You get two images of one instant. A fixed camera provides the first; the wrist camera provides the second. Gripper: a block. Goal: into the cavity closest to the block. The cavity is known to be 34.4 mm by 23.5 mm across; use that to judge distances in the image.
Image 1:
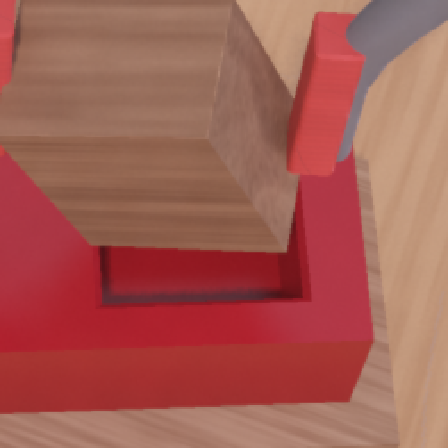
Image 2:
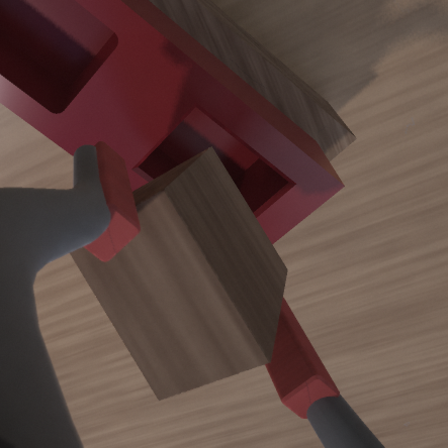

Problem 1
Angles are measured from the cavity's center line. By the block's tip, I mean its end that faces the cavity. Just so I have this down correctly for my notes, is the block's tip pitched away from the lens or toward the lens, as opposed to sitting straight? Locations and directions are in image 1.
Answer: Away
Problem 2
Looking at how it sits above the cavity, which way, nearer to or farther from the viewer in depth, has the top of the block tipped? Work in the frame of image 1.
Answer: Toward the viewer
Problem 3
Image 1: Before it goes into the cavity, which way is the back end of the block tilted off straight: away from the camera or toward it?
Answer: The back end is tilted 5° toward the camera.
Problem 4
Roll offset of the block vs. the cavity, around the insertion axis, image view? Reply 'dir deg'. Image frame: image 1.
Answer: cw 14
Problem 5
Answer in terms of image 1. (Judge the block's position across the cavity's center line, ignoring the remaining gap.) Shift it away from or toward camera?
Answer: Away
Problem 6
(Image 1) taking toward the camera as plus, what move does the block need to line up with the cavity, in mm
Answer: -3.3 mm
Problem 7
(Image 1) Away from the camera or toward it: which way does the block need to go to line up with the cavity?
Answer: away
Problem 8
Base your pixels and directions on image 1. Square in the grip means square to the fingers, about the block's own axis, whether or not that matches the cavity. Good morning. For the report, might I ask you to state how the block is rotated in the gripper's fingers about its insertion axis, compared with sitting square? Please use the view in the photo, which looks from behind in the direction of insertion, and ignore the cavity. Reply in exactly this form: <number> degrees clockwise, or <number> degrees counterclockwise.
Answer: 9 degrees clockwise
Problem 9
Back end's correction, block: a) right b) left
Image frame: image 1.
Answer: a
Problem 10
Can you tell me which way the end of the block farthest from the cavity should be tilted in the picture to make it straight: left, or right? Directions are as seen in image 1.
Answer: Right
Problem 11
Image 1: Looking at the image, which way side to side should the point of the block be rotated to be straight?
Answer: Left
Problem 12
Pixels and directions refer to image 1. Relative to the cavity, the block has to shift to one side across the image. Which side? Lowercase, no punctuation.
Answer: right
